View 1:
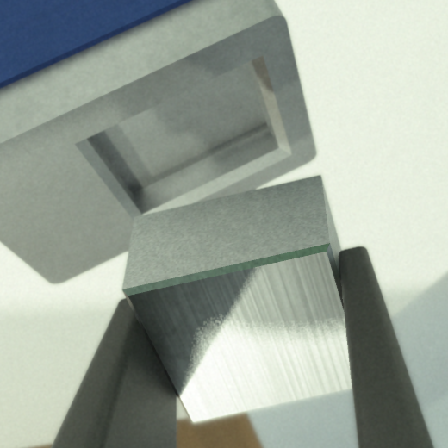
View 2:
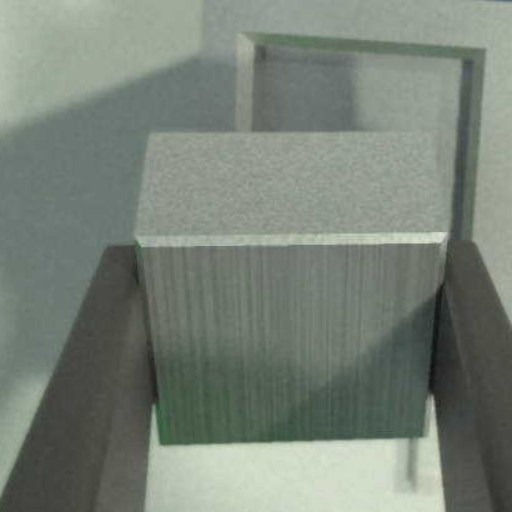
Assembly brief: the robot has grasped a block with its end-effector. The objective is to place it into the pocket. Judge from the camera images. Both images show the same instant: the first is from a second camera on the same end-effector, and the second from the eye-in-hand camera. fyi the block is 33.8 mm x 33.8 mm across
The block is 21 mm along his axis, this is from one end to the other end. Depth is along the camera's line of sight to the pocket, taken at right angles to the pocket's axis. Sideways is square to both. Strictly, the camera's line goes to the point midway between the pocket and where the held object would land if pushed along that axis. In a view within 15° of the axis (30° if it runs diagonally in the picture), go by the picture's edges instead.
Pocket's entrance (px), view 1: (195, 150)
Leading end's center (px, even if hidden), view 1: (253, 264)
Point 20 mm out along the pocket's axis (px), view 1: (234, 226)
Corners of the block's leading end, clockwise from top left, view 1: (140, 216), (317, 176), (353, 307), (198, 340)
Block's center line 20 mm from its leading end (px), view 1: (254, 339)
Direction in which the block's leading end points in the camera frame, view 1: [-0.09, -0.63, 0.77]
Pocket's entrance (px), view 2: (353, 165)
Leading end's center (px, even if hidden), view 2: (293, 235)
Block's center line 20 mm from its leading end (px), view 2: (294, 344)
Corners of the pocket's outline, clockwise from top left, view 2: (250, 44), (472, 60), (456, 286), (242, 263)
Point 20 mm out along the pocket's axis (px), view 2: (319, 182)
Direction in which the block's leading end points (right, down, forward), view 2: [-0.09, -0.63, 0.77]
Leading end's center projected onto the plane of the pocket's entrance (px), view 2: (351, 200)
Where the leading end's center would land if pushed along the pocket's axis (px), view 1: (189, 136)
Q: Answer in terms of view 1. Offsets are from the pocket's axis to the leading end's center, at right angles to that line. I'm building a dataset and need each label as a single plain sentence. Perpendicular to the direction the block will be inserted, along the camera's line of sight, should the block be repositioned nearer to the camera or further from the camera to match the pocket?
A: It should be repositioned further from the camera.
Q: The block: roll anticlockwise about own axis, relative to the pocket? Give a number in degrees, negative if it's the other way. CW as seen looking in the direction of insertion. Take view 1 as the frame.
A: -1.0
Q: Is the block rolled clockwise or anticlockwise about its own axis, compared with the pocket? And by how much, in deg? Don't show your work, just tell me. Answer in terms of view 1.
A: Clockwise, 1.0°
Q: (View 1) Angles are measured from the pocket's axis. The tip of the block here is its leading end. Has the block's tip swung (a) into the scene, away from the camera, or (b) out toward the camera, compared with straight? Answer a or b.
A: a
